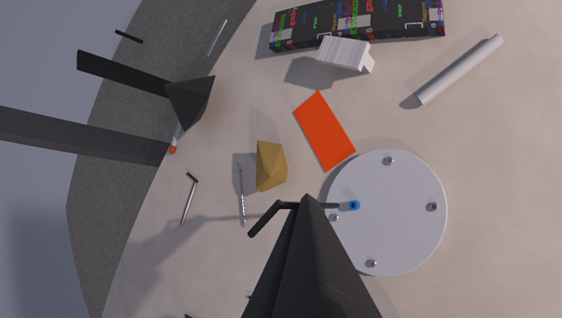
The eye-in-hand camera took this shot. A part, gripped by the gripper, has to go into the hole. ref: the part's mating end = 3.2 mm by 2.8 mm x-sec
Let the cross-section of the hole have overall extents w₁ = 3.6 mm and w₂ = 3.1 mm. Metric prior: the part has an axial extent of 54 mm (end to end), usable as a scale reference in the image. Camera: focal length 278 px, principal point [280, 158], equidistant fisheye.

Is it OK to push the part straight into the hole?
Yes. It's lined up and straight, so push it straight in.
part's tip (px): [337, 205]
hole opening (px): [352, 205]
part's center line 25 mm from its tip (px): [314, 205]
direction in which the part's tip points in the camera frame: [0.59, 0.14, 0.79]
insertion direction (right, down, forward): [0.59, 0.14, 0.80]
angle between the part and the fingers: 41°
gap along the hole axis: 23.1 mm
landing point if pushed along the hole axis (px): [353, 205]
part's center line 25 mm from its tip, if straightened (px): [314, 205]
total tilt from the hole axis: 0°
